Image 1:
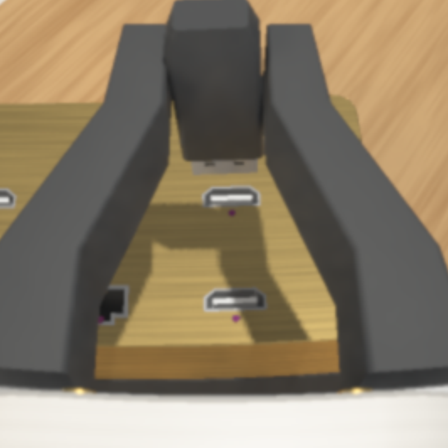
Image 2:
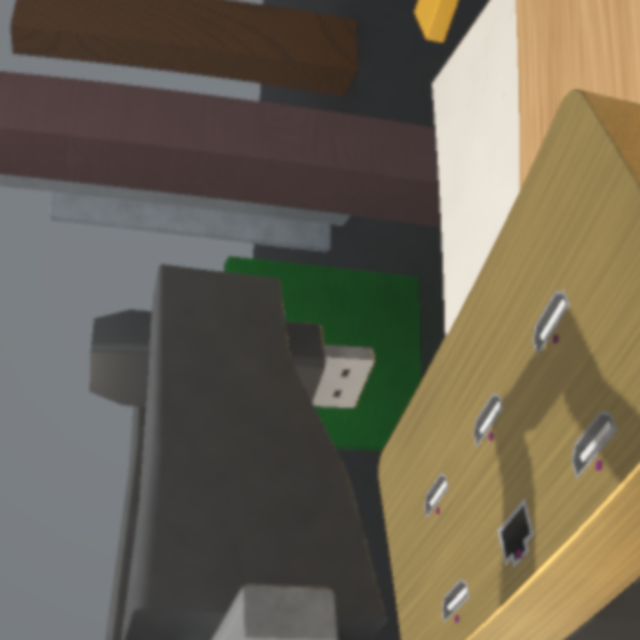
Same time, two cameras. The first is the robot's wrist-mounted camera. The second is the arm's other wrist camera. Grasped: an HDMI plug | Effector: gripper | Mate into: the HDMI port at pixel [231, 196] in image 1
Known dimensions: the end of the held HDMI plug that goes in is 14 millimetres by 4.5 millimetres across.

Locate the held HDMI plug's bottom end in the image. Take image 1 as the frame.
(225, 165)
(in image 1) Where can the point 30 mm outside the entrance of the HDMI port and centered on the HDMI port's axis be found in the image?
(229, 135)
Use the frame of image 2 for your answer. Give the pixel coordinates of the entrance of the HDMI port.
(549, 319)
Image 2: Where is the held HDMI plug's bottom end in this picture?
(362, 375)
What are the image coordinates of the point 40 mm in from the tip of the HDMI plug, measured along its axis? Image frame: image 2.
(139, 359)
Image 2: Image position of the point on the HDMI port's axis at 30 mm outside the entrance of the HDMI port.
(418, 306)
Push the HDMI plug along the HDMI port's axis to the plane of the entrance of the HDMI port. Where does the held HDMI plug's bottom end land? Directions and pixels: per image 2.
(569, 390)
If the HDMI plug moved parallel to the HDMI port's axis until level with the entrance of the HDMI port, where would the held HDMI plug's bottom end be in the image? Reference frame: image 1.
(228, 253)
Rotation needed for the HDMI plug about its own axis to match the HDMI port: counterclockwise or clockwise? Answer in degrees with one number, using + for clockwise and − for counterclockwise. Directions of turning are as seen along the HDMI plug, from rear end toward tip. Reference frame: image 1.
-1
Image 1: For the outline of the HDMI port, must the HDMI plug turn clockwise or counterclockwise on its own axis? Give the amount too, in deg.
counterclockwise, 1 deg
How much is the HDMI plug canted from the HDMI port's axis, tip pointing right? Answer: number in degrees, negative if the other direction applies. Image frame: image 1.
+2
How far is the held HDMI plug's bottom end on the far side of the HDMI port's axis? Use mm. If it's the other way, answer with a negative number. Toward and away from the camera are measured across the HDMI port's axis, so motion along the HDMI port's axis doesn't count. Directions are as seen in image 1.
-17.6
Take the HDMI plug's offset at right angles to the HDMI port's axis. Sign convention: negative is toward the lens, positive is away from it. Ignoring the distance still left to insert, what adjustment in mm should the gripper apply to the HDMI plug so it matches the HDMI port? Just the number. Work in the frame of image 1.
17.6
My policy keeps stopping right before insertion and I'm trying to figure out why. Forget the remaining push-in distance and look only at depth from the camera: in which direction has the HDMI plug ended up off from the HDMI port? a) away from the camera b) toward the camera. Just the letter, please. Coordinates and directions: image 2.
b
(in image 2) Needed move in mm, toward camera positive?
-11.0 mm
